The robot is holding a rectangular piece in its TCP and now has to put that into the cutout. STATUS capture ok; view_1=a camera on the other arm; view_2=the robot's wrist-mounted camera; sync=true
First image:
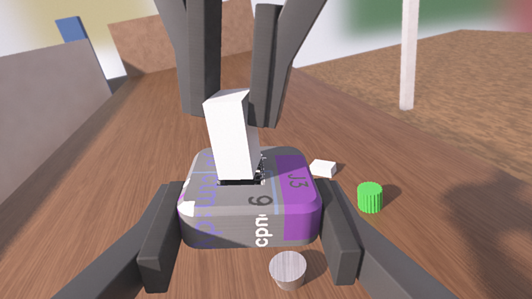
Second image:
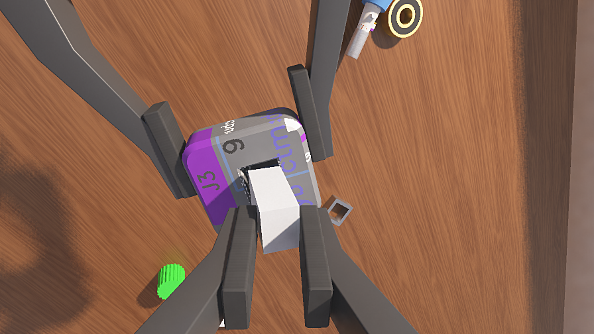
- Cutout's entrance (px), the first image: x=241, y=170
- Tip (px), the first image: x=241, y=167
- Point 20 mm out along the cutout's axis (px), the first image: x=240, y=123
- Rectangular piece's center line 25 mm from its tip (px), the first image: x=230, y=107
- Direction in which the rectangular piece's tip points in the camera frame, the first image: [0.11, 0.90, 0.42]
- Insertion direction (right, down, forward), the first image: [-0.01, 0.91, 0.42]
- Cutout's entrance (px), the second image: x=265, y=185
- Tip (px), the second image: x=265, y=187
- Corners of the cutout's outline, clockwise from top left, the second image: x=239, y=170, x=276, y=159, x=289, y=199, x=254, y=208
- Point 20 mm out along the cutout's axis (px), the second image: x=268, y=213
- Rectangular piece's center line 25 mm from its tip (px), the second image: x=278, y=222
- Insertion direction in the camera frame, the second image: [-0.14, -0.48, 0.87]
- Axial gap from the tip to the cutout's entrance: 1 mm
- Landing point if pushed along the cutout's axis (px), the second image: x=265, y=185
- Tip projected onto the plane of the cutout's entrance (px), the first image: x=241, y=170

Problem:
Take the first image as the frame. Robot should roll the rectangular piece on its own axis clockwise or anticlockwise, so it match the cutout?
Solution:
anticlockwise

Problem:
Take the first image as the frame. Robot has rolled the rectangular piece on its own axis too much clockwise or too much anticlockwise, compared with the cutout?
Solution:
clockwise

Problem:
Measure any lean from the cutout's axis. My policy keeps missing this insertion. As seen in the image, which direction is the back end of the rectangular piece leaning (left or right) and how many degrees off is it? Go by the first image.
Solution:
Left, 7.1 degrees

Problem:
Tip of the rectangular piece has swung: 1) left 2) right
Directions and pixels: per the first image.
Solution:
2

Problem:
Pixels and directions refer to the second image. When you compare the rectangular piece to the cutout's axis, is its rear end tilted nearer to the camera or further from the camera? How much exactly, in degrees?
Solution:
Nearer, 1.1°

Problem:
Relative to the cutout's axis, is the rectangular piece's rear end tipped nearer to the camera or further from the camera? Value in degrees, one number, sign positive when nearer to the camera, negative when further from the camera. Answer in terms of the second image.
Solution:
+1.1
